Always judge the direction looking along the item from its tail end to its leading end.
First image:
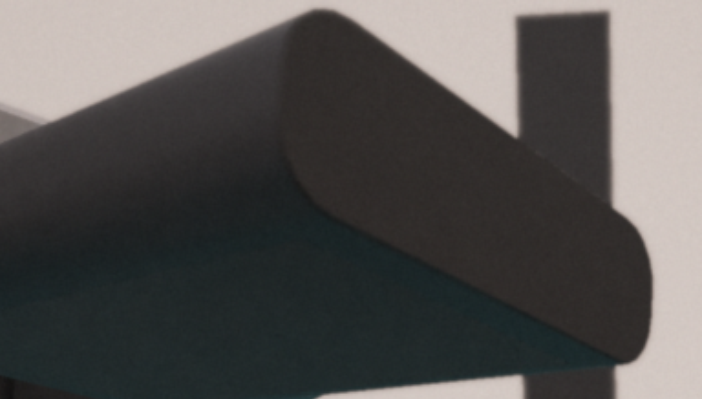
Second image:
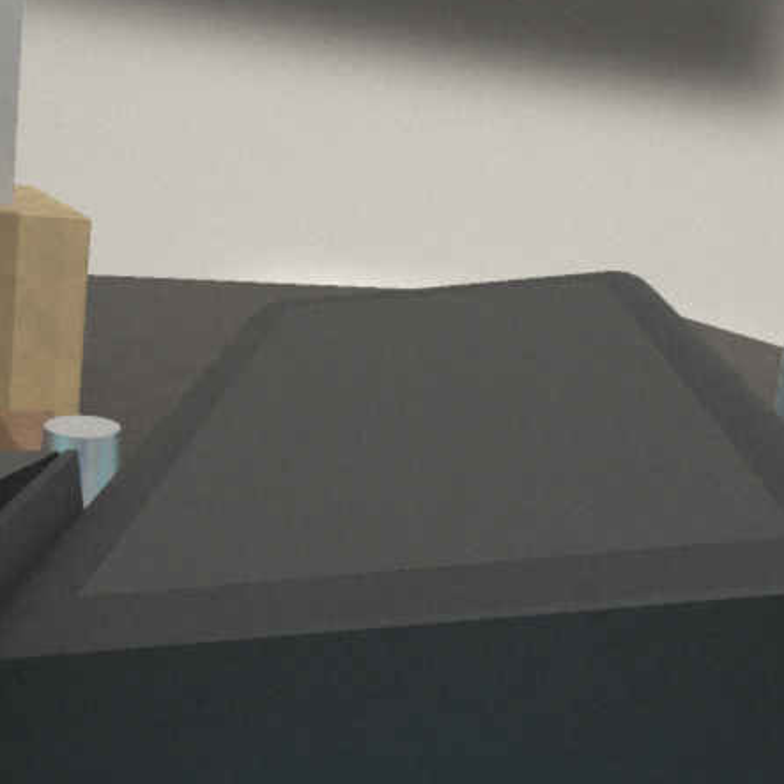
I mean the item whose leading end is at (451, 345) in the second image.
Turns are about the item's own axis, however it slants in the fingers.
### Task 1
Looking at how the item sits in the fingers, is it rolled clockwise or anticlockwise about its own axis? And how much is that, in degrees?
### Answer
5° anticlockwise
